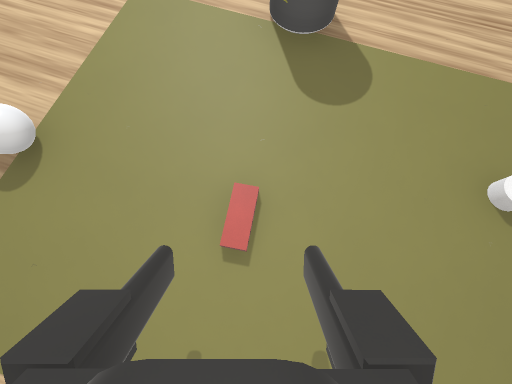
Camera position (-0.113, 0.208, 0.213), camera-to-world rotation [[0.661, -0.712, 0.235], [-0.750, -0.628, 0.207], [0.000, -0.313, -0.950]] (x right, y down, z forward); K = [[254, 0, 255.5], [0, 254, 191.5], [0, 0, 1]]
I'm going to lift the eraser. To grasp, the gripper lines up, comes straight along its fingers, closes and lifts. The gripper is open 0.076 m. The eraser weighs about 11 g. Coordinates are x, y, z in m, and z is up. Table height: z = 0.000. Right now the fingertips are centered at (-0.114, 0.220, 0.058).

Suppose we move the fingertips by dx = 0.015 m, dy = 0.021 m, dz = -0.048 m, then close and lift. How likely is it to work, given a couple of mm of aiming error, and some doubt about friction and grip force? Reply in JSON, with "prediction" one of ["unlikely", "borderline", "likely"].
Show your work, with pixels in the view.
Open fingertips: (187, 232) and (283, 233)
Their height above the table: 0.010 m
Way in: clear.
The fingers overlap it by 0.008 m from their tips.
Width at the pads: 0.022 m
Once gripped, the pads press on it about 15° from head-on.
Weight: about 11 g
Center of mass: (240, 216)
The pads can hold that.
Answer: {"prediction": "likely"}
